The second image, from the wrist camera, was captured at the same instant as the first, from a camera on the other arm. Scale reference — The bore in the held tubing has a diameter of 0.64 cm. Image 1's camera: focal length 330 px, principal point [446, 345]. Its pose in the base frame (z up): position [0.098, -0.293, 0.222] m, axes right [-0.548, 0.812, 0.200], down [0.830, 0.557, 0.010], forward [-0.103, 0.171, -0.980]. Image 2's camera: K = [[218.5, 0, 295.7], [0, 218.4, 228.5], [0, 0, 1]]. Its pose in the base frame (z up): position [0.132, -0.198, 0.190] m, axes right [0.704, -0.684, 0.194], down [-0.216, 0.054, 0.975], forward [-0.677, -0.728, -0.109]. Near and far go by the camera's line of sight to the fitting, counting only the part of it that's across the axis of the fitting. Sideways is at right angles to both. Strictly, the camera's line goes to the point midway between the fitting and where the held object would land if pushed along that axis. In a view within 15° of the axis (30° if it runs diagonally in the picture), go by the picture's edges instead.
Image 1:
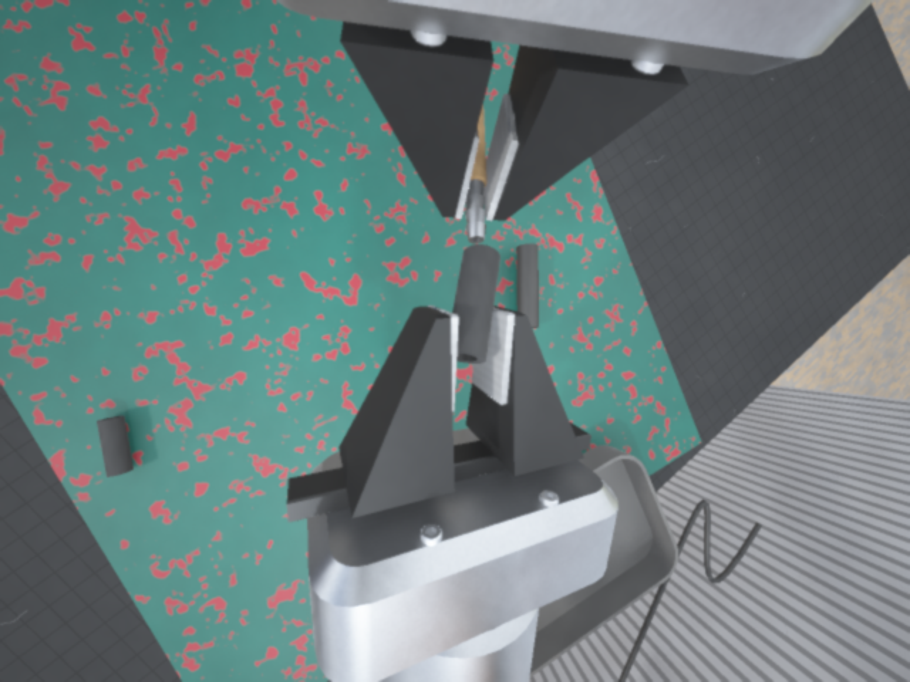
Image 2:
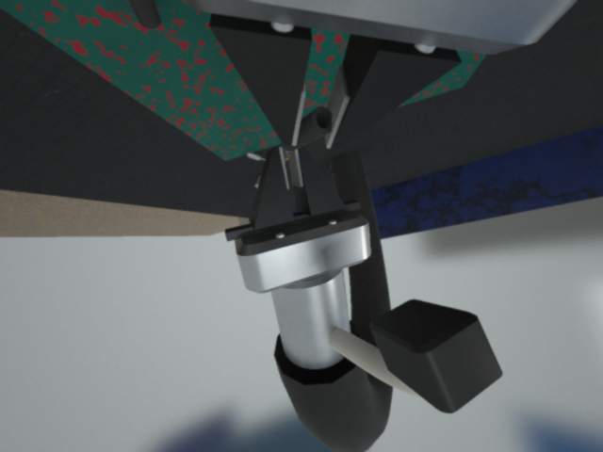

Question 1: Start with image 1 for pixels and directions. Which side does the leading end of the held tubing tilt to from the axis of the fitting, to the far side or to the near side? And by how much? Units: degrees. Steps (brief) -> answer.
If it were straight, the held tubing would be seen about 66° from end-on
It's seen about 56° from end-on
Its rear end leans 66 - 56 = 10° to the near side, so its leading end points to the far side
Answer: 10° to the far side
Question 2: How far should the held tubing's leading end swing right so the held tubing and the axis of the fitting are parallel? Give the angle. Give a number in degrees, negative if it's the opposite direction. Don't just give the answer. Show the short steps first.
Leading end at [481, 255]
30 mm back along its center line: [465, 353]
If it were straight, that would be at [485, 358]
The difference has a component of 19.3 px left
At about 3.73 px/mm, that's 19.3 / 3.73 = 5.2 mm
Its rear end leans asin(5.2 / 30) = 10° that way, so its leading end points right
Answer: -10
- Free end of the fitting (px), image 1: [476, 239]
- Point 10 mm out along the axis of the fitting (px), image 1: [477, 272]
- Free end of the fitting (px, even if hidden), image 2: [290, 144]
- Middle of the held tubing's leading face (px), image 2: [289, 140]
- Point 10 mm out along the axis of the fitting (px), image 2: [295, 137]
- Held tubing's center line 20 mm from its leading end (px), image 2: [309, 129]
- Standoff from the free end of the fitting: 4.6 mm
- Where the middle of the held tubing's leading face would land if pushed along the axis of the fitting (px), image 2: [288, 144]
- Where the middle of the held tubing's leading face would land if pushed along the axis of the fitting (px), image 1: [481, 240]
